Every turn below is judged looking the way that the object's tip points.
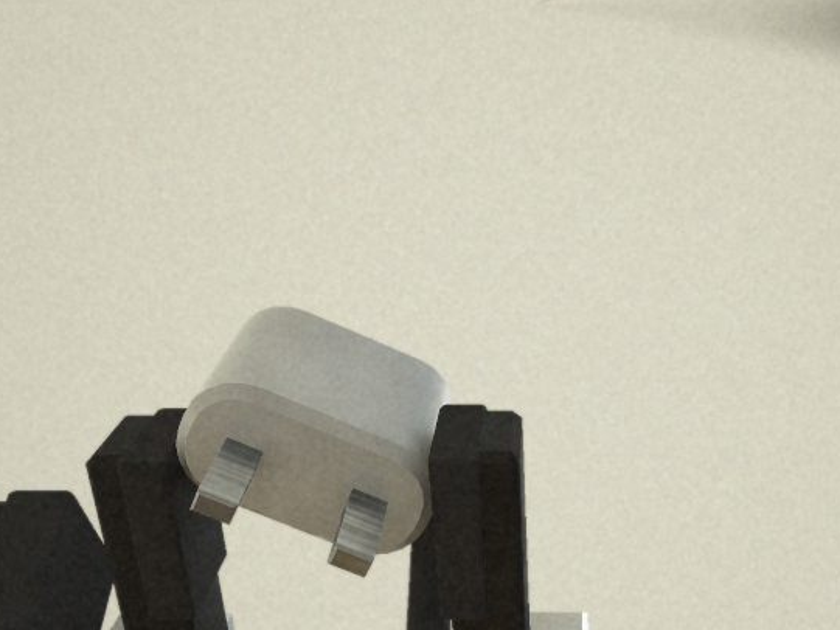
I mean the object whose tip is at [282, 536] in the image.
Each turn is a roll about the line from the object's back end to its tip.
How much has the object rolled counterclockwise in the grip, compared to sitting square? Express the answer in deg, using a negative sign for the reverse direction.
27
